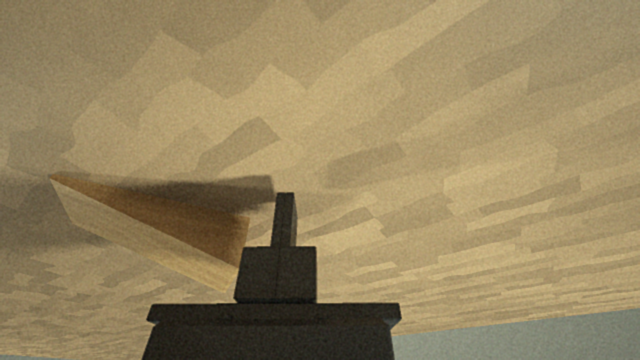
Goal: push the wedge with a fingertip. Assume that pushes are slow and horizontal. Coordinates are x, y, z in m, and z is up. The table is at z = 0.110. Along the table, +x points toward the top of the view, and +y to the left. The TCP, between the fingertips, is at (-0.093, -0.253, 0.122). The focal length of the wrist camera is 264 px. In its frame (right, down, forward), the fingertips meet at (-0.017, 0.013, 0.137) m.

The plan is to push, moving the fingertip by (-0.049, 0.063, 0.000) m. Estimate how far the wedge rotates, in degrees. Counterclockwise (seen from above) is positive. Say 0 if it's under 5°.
-33

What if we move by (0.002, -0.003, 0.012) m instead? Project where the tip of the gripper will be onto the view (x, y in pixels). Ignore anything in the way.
(291, 222)

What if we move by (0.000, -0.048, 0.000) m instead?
(380, 204)

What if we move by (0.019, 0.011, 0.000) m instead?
(260, 181)

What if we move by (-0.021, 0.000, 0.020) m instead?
(289, 258)

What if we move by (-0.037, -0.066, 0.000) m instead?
(399, 237)

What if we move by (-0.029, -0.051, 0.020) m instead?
(381, 264)

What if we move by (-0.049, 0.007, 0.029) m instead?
(279, 291)
